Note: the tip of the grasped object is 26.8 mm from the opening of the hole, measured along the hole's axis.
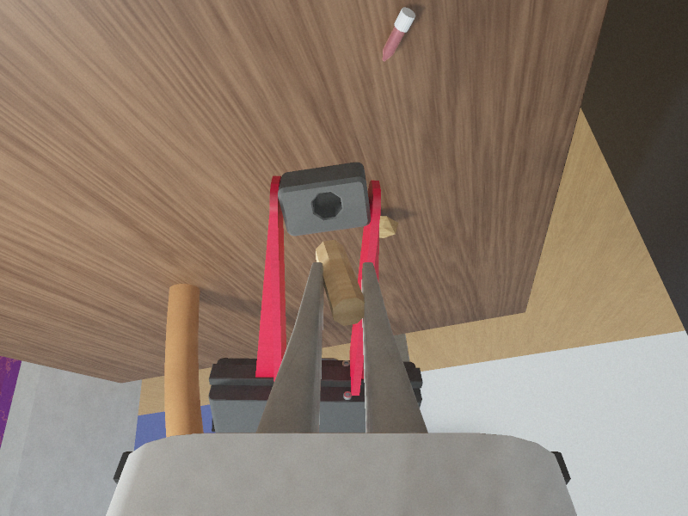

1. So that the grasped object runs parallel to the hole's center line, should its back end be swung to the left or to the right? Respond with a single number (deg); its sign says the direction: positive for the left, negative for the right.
+10
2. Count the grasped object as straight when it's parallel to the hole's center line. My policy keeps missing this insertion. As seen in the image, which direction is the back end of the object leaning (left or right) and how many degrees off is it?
Right, 10 degrees
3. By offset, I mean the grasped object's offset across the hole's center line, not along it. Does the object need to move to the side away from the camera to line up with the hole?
No
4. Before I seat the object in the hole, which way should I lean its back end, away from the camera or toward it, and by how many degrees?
Away from the camera, by 2 degrees.
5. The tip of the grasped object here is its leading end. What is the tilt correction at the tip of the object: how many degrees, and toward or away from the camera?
2° toward the camera
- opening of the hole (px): [327, 206]
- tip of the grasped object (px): [329, 252]
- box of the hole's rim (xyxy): [312, 192, 342, 218]
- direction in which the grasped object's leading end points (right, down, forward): [-0.20, -0.53, 0.82]
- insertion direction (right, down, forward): [-0.02, -0.57, 0.82]
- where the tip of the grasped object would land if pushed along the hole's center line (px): [329, 214]
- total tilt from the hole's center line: 11°
